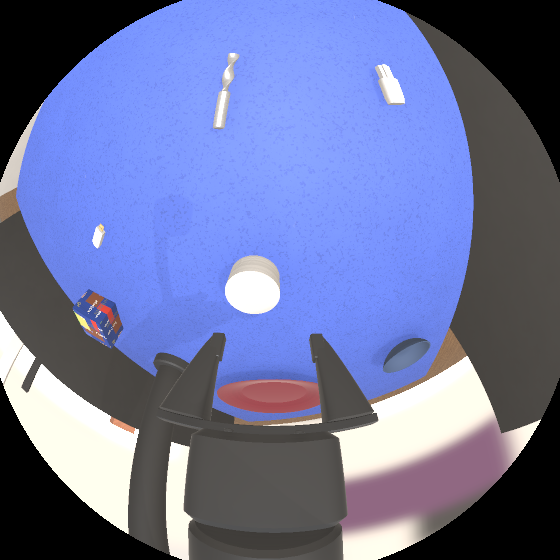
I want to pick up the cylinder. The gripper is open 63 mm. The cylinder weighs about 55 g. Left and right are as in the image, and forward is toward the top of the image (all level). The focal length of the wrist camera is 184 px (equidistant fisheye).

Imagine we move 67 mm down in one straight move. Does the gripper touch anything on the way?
Yes

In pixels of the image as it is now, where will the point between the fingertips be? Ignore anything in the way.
(269, 283)
